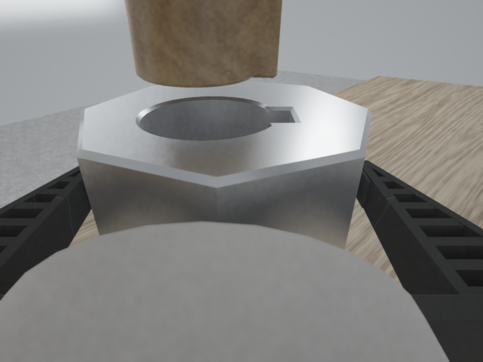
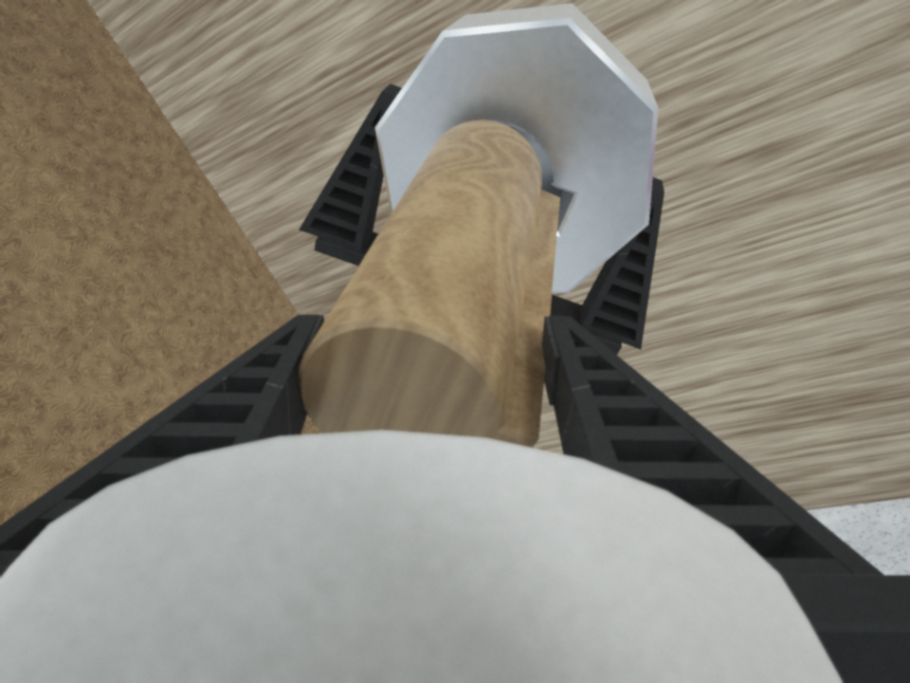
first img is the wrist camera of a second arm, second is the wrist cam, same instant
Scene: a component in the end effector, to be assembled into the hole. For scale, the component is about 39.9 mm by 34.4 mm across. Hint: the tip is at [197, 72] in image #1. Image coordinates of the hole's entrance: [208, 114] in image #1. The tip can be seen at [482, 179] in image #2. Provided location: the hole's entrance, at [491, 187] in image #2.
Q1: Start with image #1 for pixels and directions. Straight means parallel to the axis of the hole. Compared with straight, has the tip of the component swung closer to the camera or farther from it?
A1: farther
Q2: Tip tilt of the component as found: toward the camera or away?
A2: As found, the tip is tilted 2° away from the camera.
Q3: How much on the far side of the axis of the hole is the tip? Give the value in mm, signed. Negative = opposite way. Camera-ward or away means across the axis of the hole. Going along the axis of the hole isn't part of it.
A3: 6.0
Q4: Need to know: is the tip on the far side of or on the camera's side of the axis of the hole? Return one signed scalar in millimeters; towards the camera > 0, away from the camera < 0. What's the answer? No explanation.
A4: -6.0
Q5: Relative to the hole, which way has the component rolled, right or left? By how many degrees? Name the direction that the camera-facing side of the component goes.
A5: 4° left
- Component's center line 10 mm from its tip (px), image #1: [195, 35]
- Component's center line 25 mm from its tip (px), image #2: [469, 215]
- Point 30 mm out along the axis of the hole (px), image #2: [476, 226]
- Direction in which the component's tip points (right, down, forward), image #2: [0.18, -0.60, 0.78]
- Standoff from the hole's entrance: 10.5 mm
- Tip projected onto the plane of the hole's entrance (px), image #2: [487, 167]
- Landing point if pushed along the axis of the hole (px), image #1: [200, 108]
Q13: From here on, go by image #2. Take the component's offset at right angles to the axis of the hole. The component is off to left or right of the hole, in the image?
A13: Left
